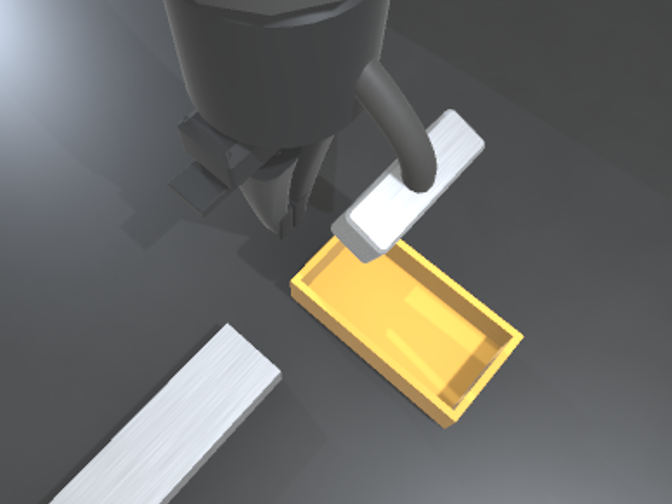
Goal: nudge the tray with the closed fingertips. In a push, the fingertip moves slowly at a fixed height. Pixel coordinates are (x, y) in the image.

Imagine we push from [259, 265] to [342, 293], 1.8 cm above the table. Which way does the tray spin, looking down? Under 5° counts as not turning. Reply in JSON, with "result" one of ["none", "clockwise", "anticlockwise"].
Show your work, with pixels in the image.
In the image, it goes mostly right.
The center of mass is at [400, 317]. Projected to the push's height, it's at [403, 312].
The push's line passes through the center of mass.
Pushing right, through the center of mass, slides it with almost no turn.
Answer: {"result": "none"}
